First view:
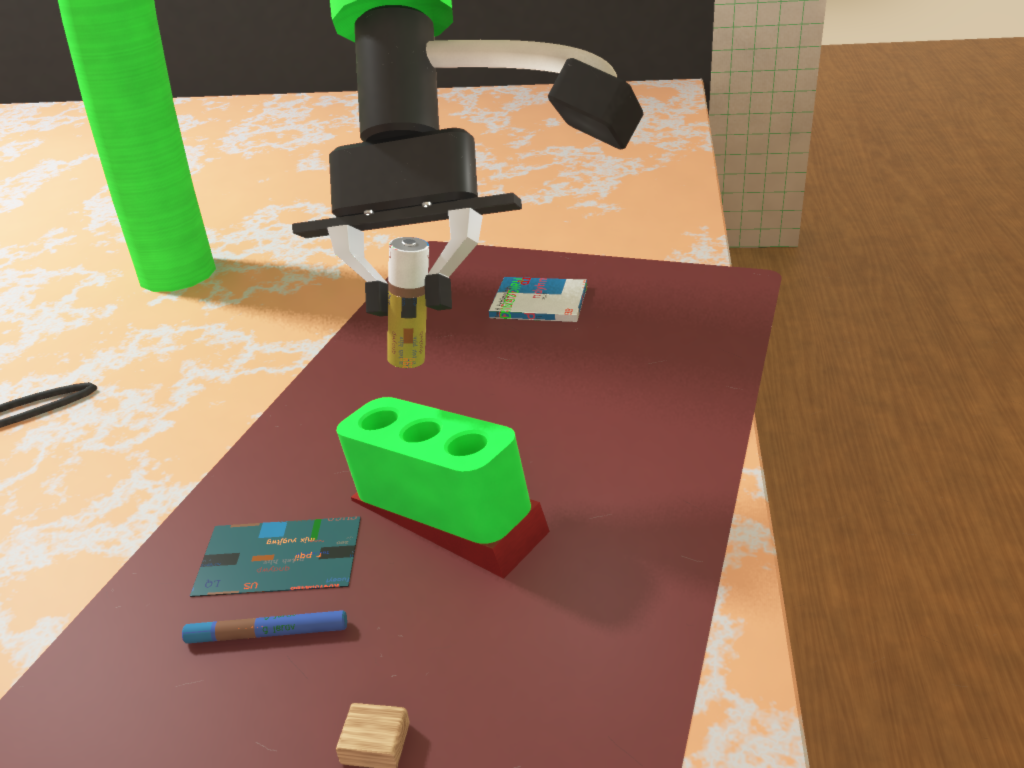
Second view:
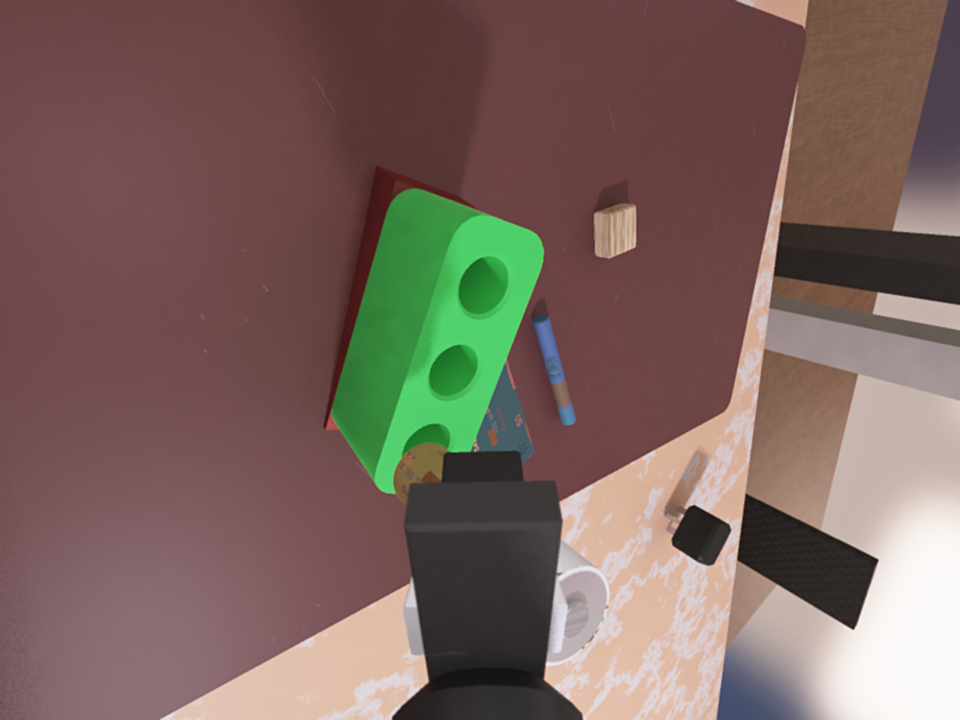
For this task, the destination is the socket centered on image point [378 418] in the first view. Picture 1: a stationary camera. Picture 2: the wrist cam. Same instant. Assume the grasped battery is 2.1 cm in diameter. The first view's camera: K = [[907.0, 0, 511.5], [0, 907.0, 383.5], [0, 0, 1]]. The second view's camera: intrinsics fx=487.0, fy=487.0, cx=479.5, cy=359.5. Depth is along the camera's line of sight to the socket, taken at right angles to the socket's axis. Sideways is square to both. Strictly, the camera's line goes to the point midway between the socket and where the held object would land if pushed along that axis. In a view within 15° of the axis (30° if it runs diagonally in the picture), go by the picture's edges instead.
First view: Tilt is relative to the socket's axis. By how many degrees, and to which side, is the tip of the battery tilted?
15° to the left

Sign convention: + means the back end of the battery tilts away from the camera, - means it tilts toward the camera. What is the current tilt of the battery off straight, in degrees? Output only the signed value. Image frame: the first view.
-5

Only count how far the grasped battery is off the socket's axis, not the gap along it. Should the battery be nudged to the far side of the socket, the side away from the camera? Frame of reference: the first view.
No

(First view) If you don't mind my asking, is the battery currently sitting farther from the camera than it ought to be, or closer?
farther

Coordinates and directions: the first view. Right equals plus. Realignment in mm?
-24.2 mm

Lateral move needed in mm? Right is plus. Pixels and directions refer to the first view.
-24.2 mm

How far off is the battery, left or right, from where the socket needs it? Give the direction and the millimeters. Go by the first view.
24.2 mm right
